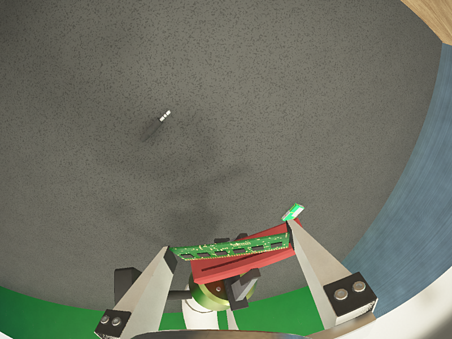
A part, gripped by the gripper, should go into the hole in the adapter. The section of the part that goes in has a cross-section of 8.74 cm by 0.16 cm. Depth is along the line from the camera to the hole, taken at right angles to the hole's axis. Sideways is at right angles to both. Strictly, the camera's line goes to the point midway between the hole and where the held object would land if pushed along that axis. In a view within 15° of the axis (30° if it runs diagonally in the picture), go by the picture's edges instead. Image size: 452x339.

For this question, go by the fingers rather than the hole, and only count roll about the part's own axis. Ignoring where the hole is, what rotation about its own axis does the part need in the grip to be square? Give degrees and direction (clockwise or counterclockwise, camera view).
5° counterclockwise
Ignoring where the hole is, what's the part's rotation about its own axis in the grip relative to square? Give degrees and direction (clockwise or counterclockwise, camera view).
5° clockwise
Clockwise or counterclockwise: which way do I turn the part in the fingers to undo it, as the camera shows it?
counterclockwise
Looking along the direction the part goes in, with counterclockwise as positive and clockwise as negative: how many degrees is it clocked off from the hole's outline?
-11°
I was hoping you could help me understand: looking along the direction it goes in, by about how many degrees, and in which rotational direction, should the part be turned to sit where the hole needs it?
11° counterclockwise
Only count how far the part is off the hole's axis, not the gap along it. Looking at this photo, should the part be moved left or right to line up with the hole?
It should be moved right.
